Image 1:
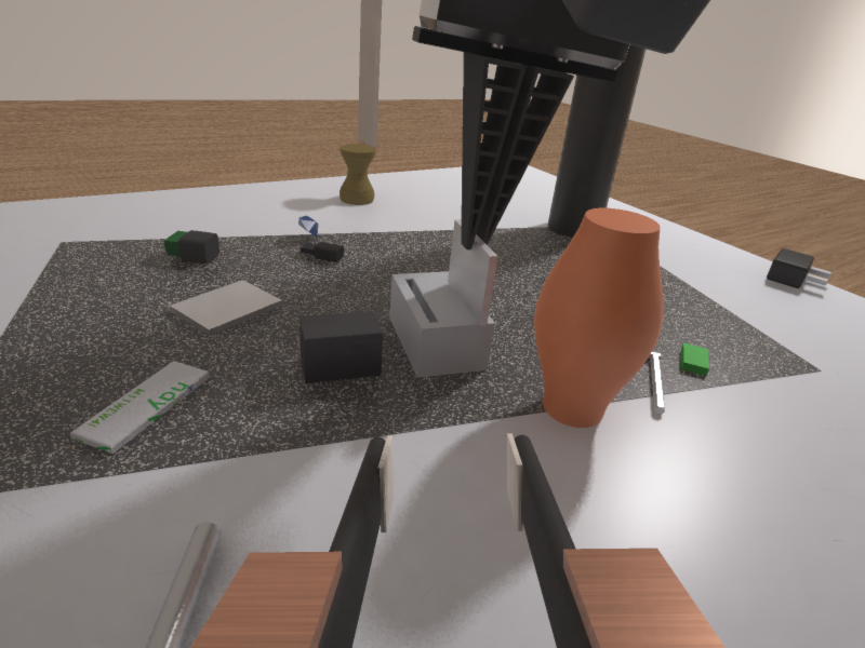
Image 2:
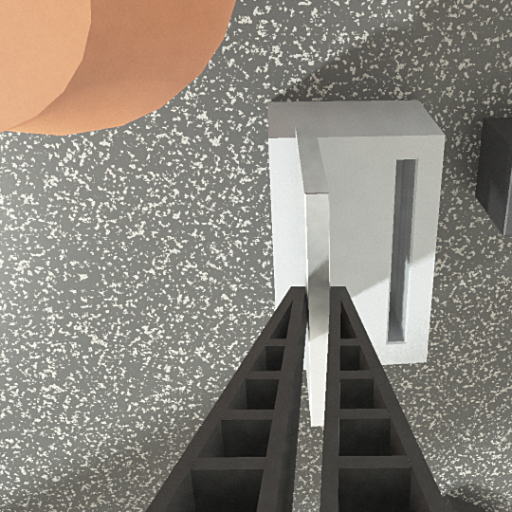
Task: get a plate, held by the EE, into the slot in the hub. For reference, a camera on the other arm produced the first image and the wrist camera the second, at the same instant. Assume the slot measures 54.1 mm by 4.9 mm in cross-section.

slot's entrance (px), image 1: (421, 298)
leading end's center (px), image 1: (466, 302)
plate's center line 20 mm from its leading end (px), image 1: (470, 271)
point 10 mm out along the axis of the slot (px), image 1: (422, 283)
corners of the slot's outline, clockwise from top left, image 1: (405, 278), (412, 278), (438, 321), (430, 322)
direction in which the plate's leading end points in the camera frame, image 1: [-0.09, 0.87, 0.48]
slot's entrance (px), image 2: (401, 257)
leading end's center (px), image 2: (307, 228)
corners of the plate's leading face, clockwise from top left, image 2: (295, 124), (314, 123), (318, 318), (301, 319)
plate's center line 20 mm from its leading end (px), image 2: (312, 267)
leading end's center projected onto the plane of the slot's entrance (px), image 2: (307, 226)
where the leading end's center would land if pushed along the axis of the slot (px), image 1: (465, 304)

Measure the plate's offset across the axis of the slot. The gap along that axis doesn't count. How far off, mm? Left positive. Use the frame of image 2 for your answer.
21 mm

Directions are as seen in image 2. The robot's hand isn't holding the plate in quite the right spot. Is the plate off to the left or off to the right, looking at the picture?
It's off to the left.

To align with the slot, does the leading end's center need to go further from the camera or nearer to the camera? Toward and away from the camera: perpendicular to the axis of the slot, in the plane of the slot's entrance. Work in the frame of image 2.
further

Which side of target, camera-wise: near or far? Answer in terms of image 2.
Near.

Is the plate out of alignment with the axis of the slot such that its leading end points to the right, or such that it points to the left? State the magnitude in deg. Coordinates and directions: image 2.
0°

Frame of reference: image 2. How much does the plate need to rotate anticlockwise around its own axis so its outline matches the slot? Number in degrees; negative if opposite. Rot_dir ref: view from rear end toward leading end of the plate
-1
